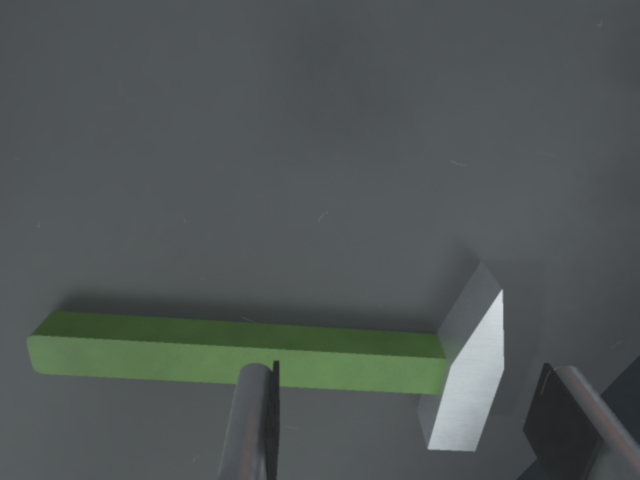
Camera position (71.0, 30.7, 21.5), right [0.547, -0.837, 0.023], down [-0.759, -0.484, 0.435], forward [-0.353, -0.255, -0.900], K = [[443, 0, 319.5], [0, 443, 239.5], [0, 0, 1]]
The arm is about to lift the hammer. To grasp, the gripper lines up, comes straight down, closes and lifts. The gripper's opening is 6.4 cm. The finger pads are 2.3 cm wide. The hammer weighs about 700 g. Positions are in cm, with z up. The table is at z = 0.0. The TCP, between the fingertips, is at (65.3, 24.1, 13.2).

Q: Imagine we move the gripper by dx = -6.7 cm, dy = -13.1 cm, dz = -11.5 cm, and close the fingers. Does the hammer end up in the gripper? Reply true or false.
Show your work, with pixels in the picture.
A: Open fingertips: (418, 408) and (521, 409)
Their height above the table: 1.8 cm
Way in: clear.
The fingers overlap it by 1.2 cm from their tips.
Width at the pads: 3.1 cm
Once gripped, the pads press on it head-on.
Weight: about 700 g
Center of mass: (436, 372), 2.9 cm horizontally from the middle of where it's gripped
The pads can hold that.
Answer: true

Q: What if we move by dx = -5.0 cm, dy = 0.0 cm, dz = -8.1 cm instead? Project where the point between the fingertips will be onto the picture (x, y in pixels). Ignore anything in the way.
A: (304, 331)
